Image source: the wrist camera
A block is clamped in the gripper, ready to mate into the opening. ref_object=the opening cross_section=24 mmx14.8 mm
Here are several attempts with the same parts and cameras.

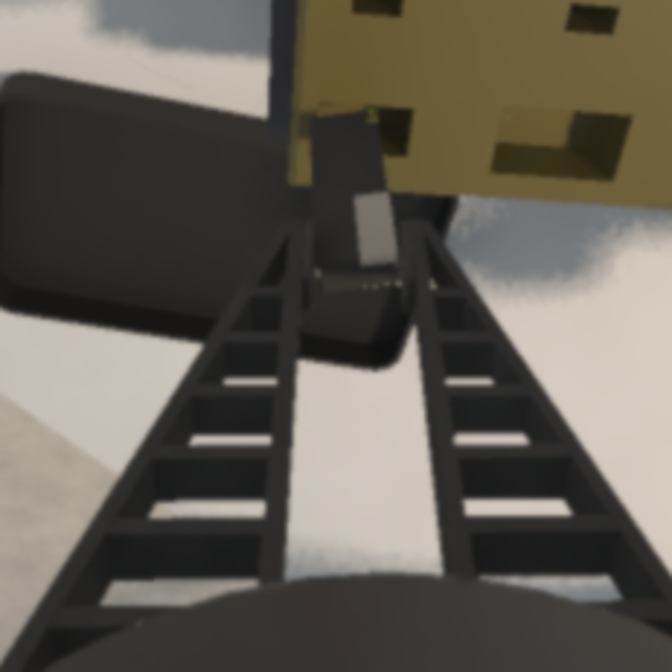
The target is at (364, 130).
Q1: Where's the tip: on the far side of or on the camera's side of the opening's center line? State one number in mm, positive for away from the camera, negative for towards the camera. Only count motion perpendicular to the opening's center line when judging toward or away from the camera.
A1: -2.2
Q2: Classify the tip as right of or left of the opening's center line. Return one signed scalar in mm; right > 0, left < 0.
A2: -5.0
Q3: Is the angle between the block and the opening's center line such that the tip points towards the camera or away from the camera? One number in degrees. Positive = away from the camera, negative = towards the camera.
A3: 0
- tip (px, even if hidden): (344, 124)
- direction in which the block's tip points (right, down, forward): [-0.08, -0.60, 0.80]
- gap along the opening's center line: 0.7 mm

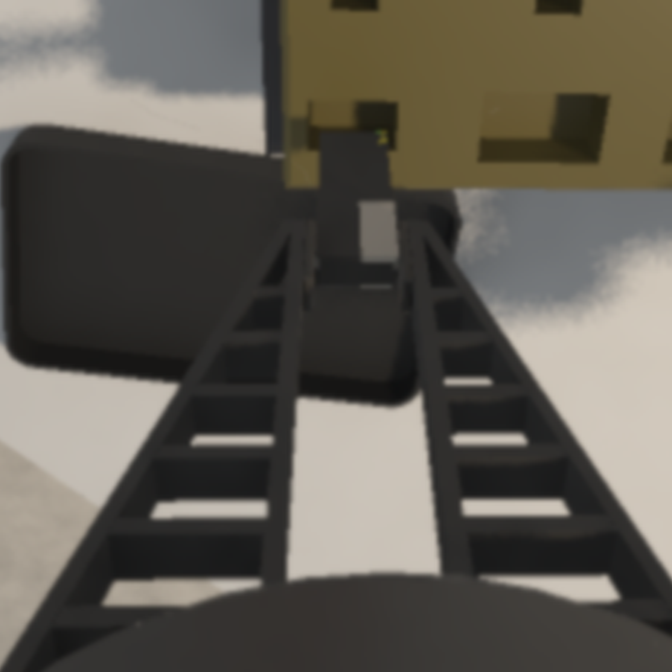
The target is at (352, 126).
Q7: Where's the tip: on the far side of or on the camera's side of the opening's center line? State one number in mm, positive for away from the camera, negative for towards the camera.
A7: 0.0
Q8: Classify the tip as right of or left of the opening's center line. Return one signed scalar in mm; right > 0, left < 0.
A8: 0.0
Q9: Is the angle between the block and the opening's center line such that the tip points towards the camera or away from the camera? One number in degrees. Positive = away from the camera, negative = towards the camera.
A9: 0
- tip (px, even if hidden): (353, 144)
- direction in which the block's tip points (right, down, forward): [-0.04, -0.50, 0.86]
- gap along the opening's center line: 10.8 mm

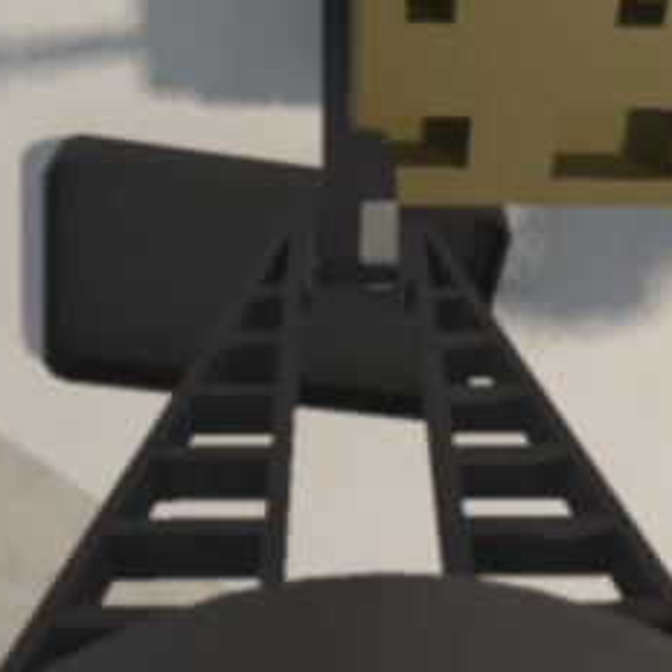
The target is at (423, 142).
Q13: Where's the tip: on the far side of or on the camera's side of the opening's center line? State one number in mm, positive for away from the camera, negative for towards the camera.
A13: -2.3
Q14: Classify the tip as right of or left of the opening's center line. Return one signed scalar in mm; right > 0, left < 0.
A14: -15.6
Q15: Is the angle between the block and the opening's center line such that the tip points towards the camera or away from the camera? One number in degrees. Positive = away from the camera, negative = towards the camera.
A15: 0
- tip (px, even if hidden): (361, 142)
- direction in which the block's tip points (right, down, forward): [0.00, -0.51, 0.86]
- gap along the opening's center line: 1.0 mm

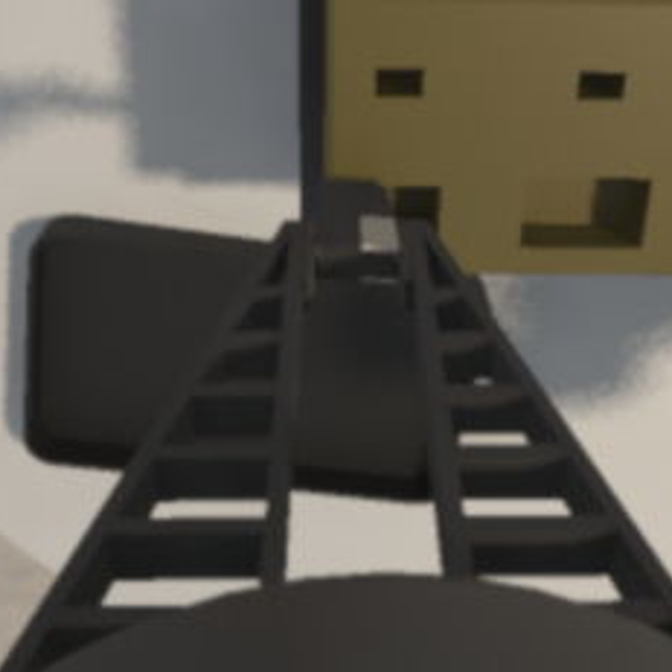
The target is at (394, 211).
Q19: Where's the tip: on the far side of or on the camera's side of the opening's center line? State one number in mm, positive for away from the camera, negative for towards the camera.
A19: -6.9
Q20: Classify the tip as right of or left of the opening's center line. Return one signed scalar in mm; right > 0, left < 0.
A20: -10.6
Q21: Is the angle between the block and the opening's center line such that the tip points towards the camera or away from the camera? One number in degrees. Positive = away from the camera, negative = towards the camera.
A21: +9
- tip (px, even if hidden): (352, 193)
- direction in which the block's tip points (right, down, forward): [-0.05, -0.25, 0.97]
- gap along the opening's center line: 1.5 mm

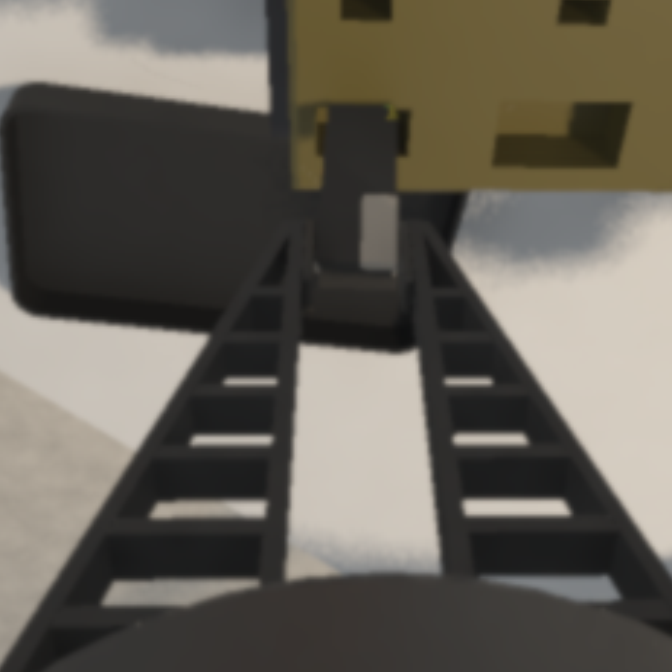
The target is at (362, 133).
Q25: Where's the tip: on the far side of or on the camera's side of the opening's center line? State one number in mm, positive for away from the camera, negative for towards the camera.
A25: -5.8
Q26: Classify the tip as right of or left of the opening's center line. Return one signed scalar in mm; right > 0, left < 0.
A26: -0.1
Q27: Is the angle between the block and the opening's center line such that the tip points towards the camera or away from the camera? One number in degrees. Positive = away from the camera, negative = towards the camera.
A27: -1
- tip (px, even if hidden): (362, 115)
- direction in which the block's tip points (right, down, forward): [0.01, -0.64, 0.77]
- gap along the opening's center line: 0.5 mm

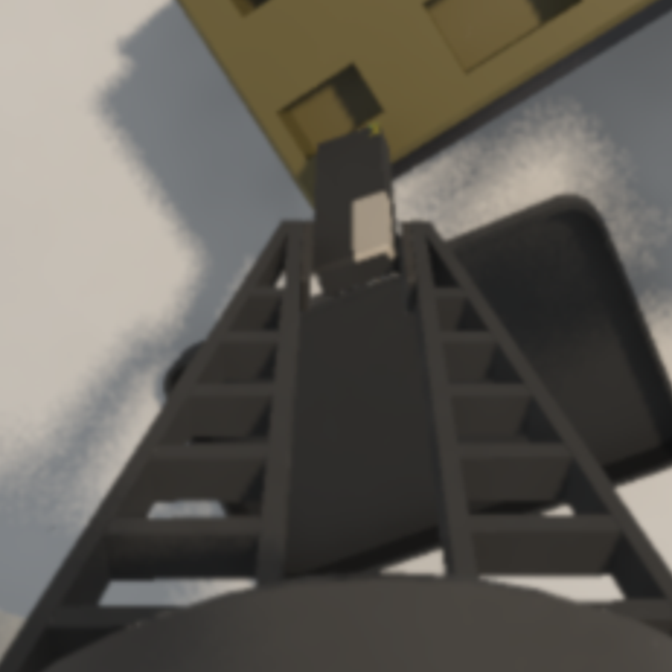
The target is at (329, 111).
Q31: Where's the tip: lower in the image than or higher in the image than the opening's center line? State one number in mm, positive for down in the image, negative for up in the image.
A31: +8.1
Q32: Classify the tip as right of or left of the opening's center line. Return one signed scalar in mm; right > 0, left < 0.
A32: +6.0
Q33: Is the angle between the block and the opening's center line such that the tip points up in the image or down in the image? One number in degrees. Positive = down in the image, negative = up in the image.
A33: -18
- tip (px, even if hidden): (353, 144)
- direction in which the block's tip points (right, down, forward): [-0.04, -0.50, 0.86]
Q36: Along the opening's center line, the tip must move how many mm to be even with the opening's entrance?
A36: Hard to tell from nearly end-on: probably 0 to 7 mm. A side view would help.

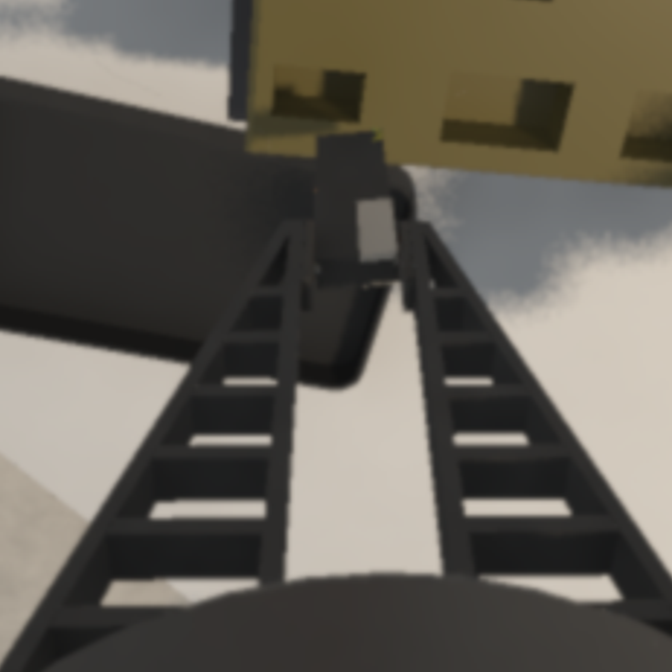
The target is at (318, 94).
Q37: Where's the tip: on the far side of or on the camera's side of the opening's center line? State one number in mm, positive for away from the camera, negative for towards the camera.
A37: +7.1
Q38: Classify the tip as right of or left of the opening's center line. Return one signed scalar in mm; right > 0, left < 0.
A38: +8.3
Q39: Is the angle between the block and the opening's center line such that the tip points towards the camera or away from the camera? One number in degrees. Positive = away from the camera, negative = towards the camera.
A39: 0
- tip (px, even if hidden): (350, 144)
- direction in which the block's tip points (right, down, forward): [-0.05, -0.50, 0.86]
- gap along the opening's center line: 15.2 mm

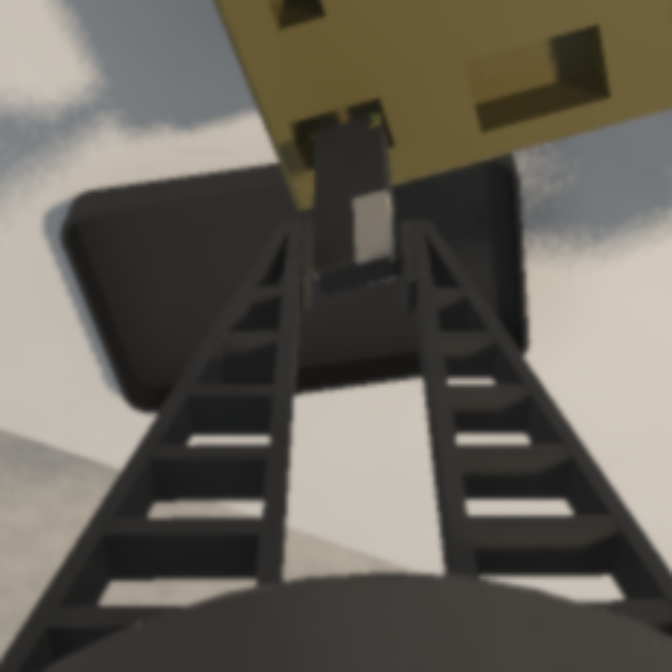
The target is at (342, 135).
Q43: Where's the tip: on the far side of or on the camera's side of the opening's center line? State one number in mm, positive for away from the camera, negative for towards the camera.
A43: -0.6
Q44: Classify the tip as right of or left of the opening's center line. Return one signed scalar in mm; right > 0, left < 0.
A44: +2.3
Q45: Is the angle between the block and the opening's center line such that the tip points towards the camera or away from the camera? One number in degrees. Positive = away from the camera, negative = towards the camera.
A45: 0
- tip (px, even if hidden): (351, 133)
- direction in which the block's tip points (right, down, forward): [-0.05, -0.55, 0.83]
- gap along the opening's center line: 0.2 mm
